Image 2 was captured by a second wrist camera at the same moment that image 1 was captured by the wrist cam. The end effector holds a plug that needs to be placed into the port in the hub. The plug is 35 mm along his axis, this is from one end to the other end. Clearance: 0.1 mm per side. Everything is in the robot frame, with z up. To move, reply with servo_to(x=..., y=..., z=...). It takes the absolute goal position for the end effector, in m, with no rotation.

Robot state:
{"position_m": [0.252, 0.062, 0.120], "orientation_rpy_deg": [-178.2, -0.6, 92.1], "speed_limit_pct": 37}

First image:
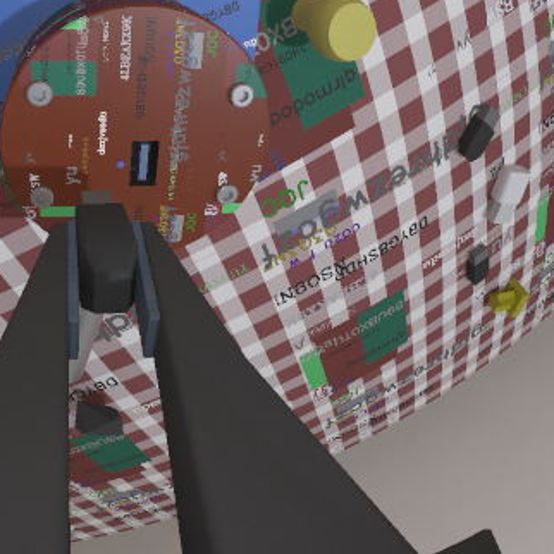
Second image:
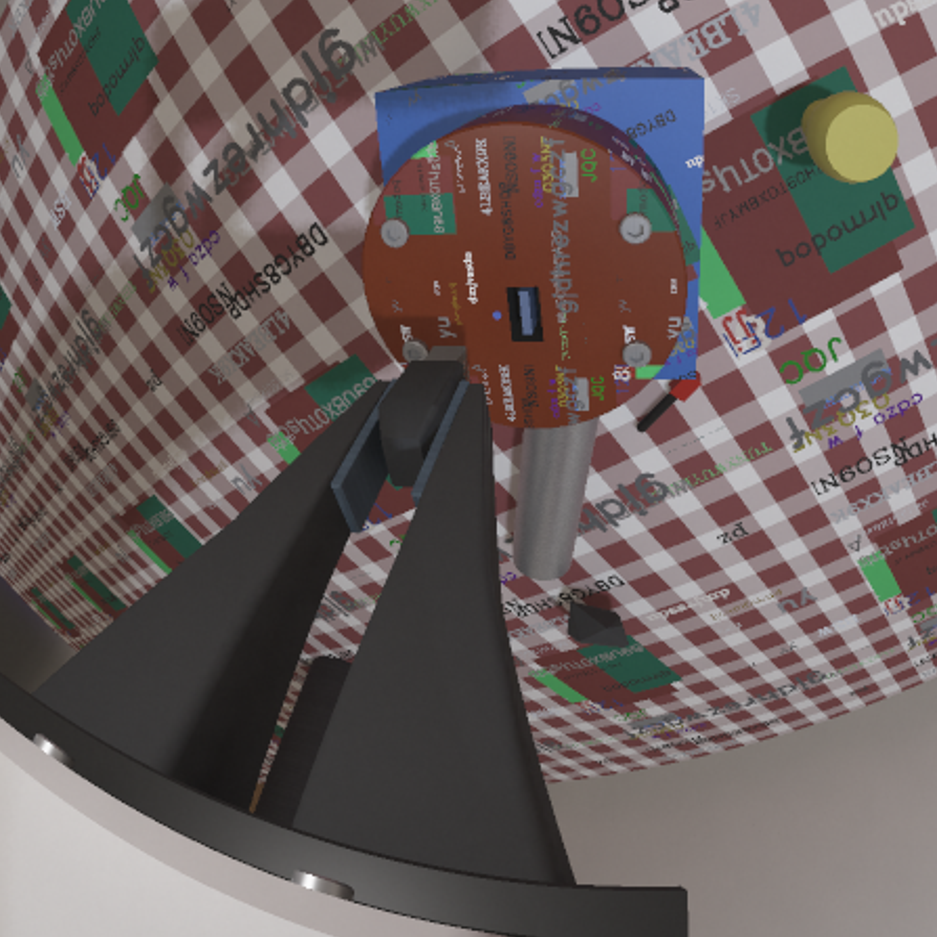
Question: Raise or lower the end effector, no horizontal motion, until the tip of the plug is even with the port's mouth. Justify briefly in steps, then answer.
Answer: Now at [0.252, 0.062, 0.120]
Move by [0.000, 0.000, -0.014]
x: 0.252 + 0.000 = 0.252
y: 0.062 + 0.000 = 0.062
z: 0.120 - 0.014 = 0.106
=> servo_to(x=0.252, y=0.062, z=0.106)
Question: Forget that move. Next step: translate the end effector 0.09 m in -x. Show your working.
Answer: Now at [0.252, 0.062, 0.120]
Move by [-0.090, 0.000, 0.000]
x: 0.252 - 0.090 = 0.162
y: 0.062 + 0.000 = 0.062
z: 0.120 + 0.000 = 0.120
=> servo_to(x=0.162, y=0.062, z=0.120)
